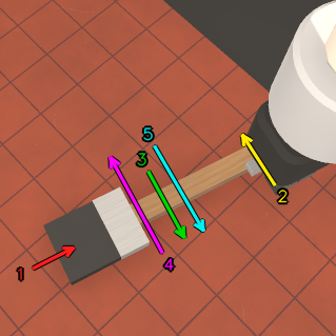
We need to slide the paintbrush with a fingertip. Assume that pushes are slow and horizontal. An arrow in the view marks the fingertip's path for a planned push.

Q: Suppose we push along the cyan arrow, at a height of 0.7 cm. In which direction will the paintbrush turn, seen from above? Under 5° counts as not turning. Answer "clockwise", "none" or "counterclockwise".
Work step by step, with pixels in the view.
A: The push goes from (154, 146) to (203, 229).
In the view, it goes mostly down.
The center of mass is at (139, 213).
The push's line passes right of the center of mass.
Pushing down, right of the center of mass, turns it clockwise.
Answer: clockwise
